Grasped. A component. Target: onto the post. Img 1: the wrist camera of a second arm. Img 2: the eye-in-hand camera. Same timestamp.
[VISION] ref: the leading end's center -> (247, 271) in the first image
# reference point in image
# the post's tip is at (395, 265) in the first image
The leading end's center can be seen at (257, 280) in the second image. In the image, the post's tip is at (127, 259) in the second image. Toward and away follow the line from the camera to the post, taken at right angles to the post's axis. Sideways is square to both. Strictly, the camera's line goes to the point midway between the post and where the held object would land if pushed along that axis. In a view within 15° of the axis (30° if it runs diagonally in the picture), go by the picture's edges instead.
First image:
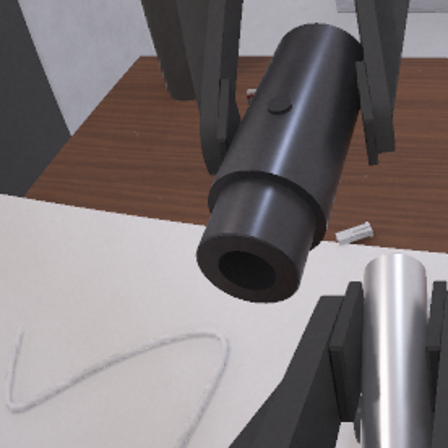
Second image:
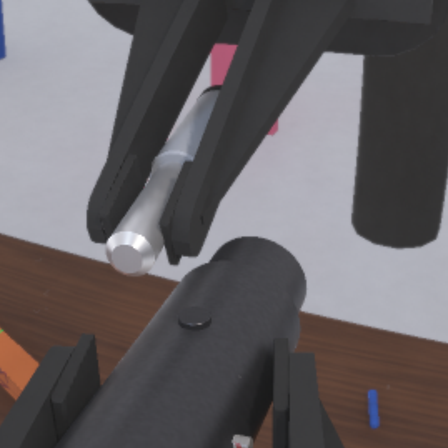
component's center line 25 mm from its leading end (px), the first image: (281, 173)
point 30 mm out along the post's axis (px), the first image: (394, 150)
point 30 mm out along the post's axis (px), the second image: (71, 351)
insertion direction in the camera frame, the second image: [0.15, -0.38, 0.91]
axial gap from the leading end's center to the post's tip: 1.4 mm
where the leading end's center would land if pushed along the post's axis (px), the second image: (258, 276)
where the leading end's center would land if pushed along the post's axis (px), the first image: (245, 277)

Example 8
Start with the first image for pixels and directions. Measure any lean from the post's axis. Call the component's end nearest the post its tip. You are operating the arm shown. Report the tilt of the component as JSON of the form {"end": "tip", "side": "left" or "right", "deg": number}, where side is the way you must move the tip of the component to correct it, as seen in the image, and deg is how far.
{"end": "tip", "side": "right", "deg": 7}

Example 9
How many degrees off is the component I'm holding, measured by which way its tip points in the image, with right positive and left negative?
-7°

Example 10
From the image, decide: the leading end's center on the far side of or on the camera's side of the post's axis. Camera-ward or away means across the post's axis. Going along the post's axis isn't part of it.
far side

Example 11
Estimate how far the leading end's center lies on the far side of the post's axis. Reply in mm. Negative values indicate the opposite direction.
+7.1

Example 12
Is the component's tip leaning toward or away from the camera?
It's leaning away from the camera.

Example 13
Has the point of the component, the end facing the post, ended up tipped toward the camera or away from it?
Away from it

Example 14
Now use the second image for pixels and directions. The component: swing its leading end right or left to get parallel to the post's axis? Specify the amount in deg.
left, 8°

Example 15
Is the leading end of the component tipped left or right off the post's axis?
right
